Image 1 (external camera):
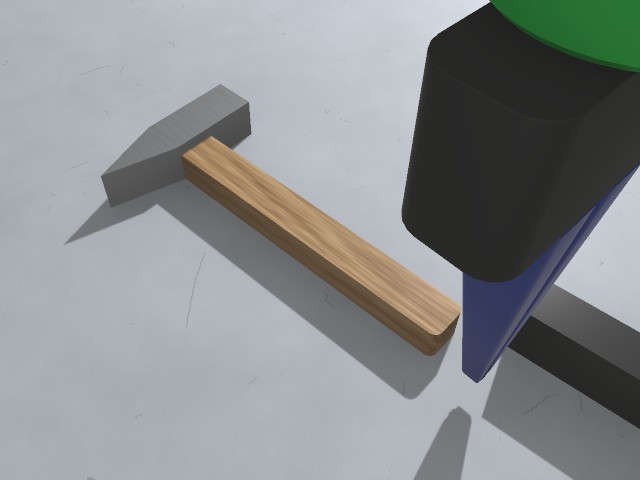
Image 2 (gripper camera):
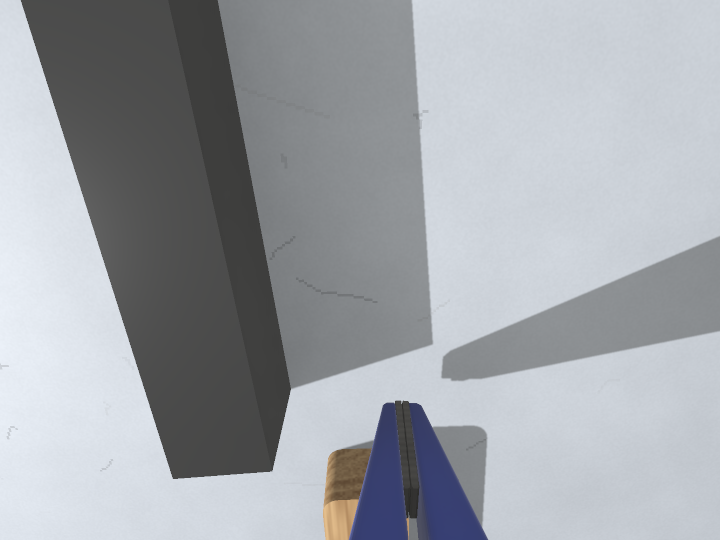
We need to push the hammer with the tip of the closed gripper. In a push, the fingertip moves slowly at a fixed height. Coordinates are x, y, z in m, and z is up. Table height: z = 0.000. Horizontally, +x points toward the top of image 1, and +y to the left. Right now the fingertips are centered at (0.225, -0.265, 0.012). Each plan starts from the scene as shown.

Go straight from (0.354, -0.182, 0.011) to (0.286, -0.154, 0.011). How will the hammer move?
It slides, and turns clockwise by about 35° (seen from above).

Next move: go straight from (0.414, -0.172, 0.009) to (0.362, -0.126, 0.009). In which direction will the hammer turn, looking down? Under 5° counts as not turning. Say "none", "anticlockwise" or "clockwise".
none

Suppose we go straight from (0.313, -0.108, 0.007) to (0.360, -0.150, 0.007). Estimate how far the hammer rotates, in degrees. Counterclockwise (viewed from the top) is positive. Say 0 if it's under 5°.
31

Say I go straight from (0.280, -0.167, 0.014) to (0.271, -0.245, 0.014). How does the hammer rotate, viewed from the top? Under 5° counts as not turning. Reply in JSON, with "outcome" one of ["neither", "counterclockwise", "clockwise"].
{"outcome": "counterclockwise"}

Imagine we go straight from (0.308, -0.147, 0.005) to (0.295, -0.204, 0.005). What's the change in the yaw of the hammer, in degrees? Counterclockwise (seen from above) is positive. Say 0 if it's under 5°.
9

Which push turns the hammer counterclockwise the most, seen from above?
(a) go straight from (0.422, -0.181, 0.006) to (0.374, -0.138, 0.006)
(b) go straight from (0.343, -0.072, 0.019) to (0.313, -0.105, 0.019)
(b)

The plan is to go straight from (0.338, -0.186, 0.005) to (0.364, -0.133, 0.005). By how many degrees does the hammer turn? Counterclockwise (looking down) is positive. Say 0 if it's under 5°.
-17

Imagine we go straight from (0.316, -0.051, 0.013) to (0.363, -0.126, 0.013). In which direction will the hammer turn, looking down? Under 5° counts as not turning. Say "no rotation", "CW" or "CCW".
CCW

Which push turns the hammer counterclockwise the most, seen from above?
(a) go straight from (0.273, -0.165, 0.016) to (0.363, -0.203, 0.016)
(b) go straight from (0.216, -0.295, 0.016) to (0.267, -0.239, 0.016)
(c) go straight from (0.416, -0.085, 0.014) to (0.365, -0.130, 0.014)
(a)

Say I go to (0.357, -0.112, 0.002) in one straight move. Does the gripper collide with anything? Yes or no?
Yes

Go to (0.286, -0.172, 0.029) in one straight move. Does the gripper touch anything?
Yes

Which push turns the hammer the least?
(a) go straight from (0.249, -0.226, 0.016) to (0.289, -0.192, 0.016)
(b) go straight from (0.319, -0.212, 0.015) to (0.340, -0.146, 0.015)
(a)
